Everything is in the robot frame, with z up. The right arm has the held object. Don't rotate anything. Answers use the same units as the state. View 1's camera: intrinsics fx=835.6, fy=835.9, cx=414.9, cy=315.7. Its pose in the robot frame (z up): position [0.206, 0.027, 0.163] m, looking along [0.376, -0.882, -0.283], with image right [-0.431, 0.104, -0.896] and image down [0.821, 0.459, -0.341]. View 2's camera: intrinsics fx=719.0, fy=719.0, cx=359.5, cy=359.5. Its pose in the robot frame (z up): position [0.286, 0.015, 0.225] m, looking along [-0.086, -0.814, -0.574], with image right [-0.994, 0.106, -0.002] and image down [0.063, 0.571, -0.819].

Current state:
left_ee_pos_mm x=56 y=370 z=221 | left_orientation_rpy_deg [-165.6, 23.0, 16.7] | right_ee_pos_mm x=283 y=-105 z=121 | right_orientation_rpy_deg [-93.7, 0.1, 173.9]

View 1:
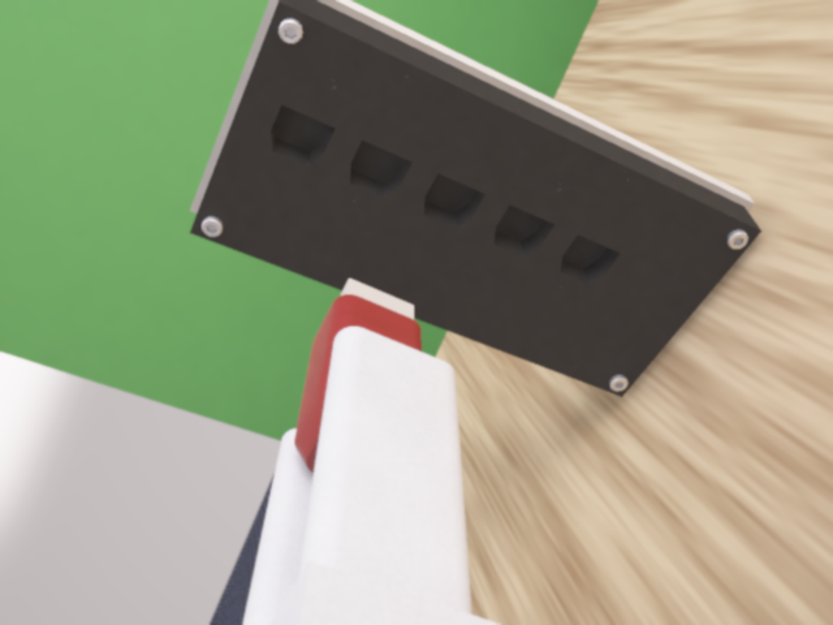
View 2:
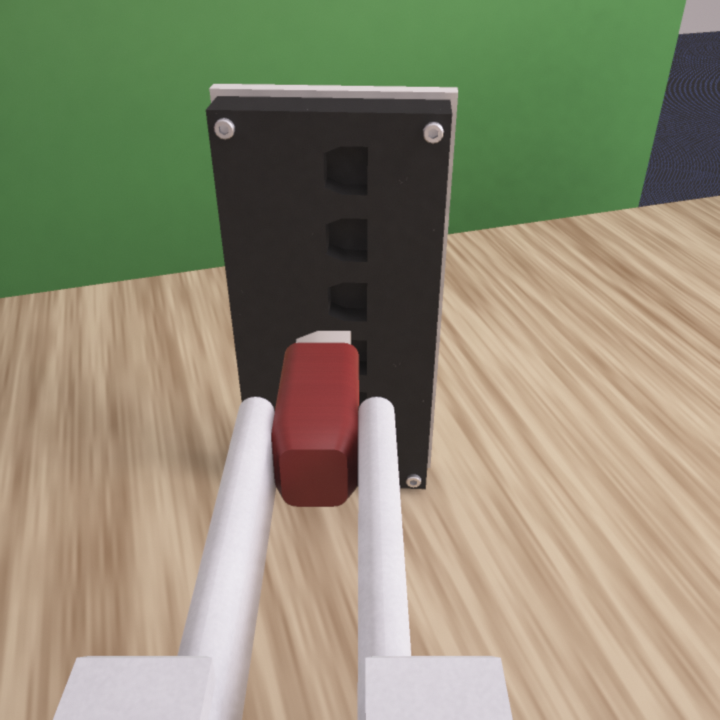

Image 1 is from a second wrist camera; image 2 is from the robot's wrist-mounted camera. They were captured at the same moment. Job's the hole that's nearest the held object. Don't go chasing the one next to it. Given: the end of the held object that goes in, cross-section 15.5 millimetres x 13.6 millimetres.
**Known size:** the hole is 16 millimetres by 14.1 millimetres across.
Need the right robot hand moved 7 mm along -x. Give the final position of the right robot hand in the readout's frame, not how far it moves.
x=276 y=-105 z=121
